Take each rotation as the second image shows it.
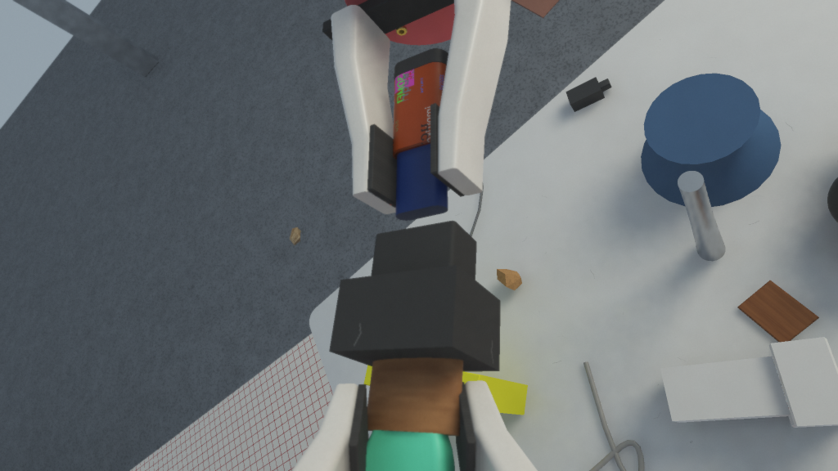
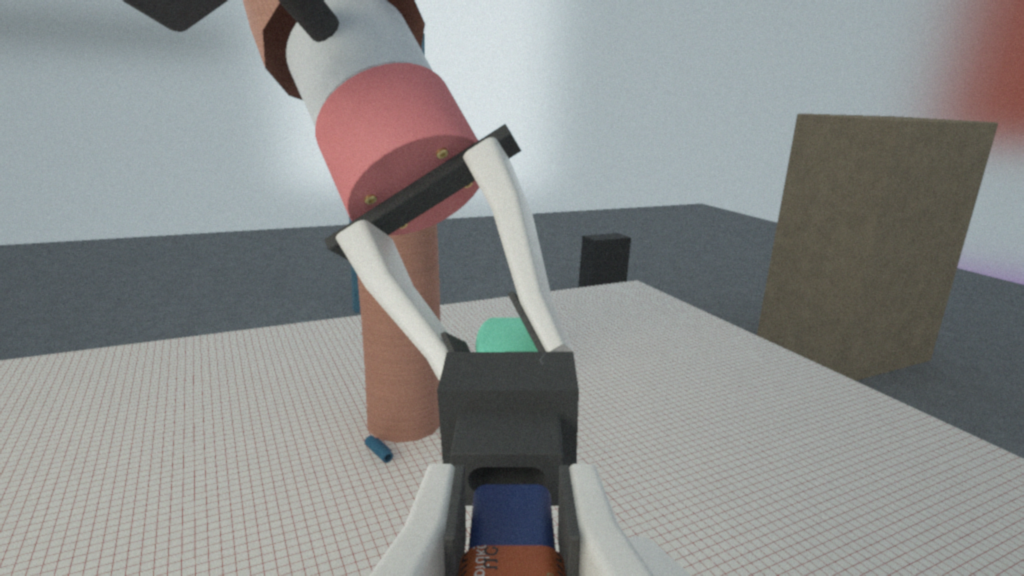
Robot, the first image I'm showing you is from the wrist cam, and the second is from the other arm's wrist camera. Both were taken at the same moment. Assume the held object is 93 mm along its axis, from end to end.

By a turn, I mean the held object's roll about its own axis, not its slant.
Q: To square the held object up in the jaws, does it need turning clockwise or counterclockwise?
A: Counterclockwise
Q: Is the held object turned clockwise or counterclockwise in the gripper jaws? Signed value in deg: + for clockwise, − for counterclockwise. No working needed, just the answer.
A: 30
